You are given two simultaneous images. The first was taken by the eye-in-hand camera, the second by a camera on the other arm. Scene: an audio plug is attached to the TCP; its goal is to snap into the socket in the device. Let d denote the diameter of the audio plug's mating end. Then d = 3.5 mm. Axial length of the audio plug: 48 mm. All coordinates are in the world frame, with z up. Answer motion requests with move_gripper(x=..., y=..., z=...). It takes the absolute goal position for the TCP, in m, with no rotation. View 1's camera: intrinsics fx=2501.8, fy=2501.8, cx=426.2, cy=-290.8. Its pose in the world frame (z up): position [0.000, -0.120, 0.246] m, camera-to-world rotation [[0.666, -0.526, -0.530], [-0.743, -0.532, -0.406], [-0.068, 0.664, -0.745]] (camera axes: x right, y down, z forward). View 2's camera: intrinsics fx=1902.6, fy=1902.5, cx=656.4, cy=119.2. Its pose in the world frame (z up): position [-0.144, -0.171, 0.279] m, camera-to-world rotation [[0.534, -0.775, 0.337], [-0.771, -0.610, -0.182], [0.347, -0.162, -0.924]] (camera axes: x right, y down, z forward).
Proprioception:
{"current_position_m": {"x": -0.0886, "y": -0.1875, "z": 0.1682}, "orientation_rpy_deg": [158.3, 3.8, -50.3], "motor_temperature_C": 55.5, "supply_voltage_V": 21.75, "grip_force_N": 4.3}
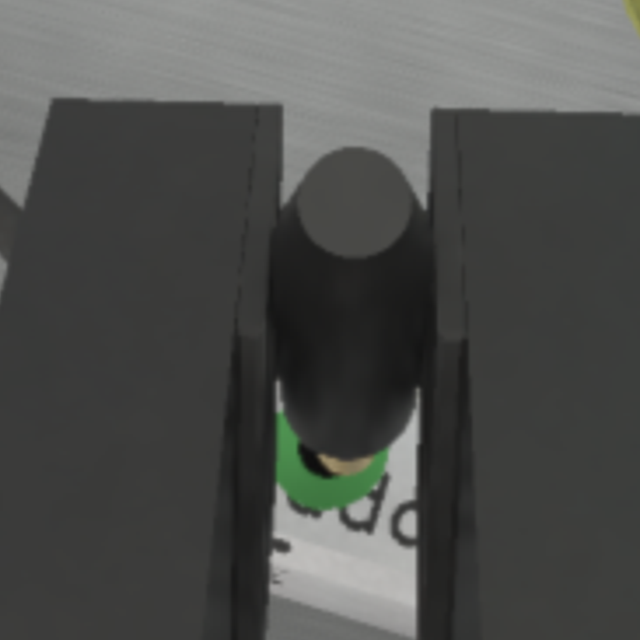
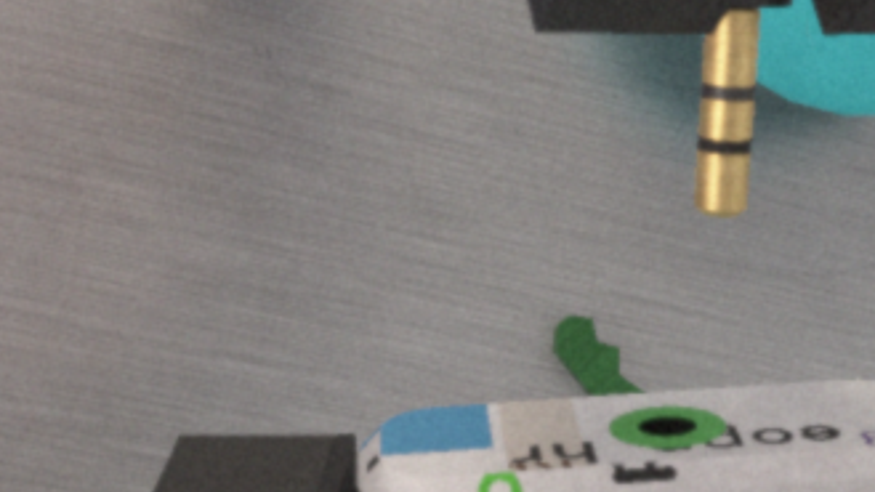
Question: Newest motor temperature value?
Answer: 55.5 C
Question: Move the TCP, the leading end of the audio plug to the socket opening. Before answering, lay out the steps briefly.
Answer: Now at {"x": -0.0886, "y": -0.1875, "z": 0.1682}
Move by {"x": -0.0116, "y": -0.0073, "z": -0.0082}
x: -0.0886 - 0.0116 = -0.1002
y: -0.1875 - 0.0073 = -0.1948
z: 0.1682 - 0.0082 = 0.1600
Answer: move_gripper(x=-0.1002, y=-0.1948, z=0.1600)
